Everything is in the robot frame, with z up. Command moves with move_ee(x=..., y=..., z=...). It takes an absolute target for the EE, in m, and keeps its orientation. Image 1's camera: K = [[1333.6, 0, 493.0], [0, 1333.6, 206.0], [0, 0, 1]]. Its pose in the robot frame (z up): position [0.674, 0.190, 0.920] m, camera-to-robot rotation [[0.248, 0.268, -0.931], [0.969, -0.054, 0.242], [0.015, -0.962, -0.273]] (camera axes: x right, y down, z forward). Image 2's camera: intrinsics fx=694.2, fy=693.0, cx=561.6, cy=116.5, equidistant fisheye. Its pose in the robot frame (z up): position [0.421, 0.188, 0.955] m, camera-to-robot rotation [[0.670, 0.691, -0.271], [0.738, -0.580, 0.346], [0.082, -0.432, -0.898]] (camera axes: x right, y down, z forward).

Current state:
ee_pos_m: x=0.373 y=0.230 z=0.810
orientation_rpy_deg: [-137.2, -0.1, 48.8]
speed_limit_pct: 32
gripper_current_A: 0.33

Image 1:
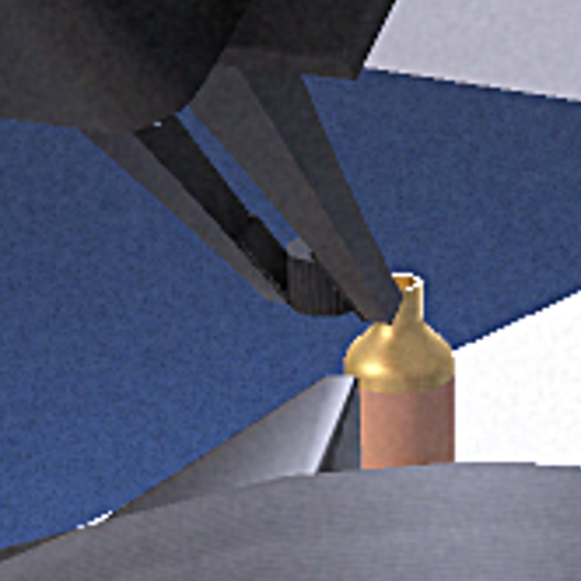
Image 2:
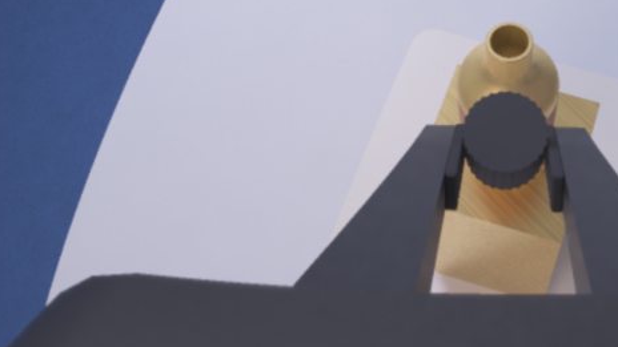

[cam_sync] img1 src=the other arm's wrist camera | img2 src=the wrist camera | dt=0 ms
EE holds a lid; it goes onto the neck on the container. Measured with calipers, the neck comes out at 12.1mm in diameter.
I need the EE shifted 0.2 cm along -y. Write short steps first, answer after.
Now at x=0.373 y=0.230 z=0.810
Move by x=0.000 y=-0.002 z=0.000
x: 0.373 + 0.000 = 0.373
y: 0.230 - 0.002 = 0.228
z: 0.810 + 0.000 = 0.810
Answer: move_ee(x=0.373, y=0.228, z=0.810)
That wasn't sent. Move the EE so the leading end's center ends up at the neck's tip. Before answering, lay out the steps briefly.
Now at x=0.373 y=0.230 z=0.810
Move by x=-0.024 y=0.022 z=-0.005
x: 0.373 - 0.024 = 0.349
y: 0.230 + 0.022 = 0.252
z: 0.810 - 0.005 = 0.805
Answer: move_ee(x=0.349, y=0.252, z=0.805)
